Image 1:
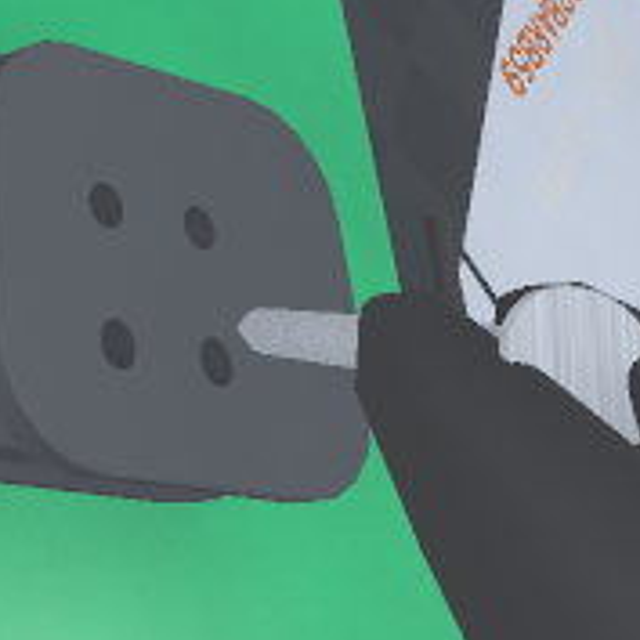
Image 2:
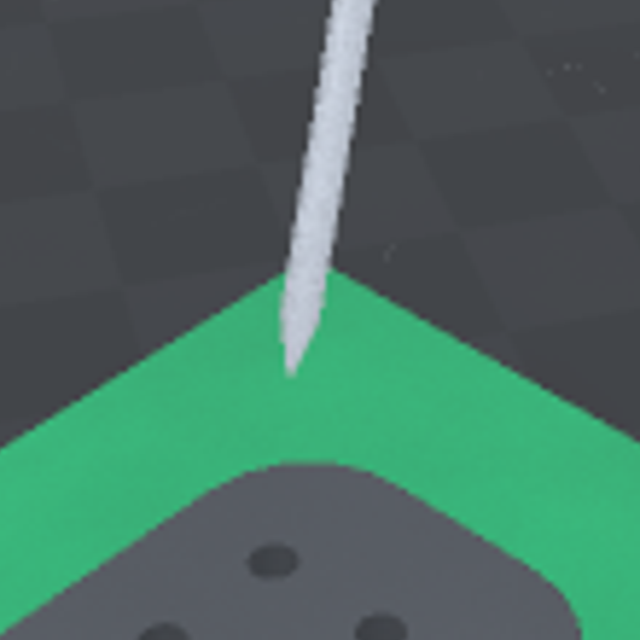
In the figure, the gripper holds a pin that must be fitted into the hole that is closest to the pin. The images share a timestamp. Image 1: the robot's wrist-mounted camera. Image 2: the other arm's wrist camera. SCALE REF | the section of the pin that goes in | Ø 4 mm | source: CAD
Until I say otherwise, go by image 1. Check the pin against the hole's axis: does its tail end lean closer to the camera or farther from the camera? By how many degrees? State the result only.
closer, 31 degrees

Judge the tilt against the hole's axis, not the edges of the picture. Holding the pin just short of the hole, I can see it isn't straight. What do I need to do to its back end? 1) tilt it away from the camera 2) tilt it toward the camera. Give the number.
1

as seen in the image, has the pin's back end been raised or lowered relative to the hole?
it's been lowered.

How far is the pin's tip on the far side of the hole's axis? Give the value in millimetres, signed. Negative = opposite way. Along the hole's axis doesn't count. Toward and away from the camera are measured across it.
-5.4

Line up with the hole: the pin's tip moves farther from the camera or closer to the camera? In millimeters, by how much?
farther, 5.4 mm
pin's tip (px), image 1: [240, 328]
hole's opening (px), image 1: [118, 343]
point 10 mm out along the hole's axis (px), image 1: [184, 334]
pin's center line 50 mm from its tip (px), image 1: [546, 363]
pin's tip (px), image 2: [290, 373]
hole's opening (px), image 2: [273, 561]
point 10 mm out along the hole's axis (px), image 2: [268, 492]
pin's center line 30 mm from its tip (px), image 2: [339, 83]
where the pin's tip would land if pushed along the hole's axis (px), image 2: [299, 530]
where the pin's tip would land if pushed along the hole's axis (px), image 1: [84, 350]

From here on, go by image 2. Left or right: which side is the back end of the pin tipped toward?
Right
